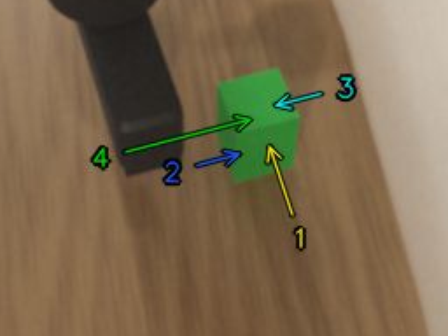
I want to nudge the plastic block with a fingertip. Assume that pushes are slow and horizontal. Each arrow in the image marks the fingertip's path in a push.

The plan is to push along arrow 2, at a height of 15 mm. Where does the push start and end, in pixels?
From (196, 165) to (238, 154)

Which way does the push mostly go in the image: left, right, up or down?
right

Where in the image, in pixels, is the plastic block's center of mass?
(256, 126)

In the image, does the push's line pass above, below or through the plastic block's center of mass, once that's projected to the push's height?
Below it

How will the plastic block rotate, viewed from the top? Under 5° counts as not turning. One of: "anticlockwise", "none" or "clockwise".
anticlockwise
